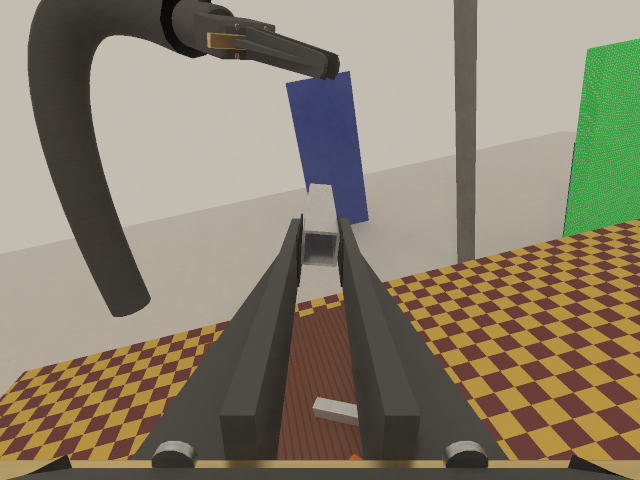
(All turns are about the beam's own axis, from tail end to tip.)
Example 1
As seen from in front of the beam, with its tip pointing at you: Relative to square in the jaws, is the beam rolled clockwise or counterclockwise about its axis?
counterclockwise
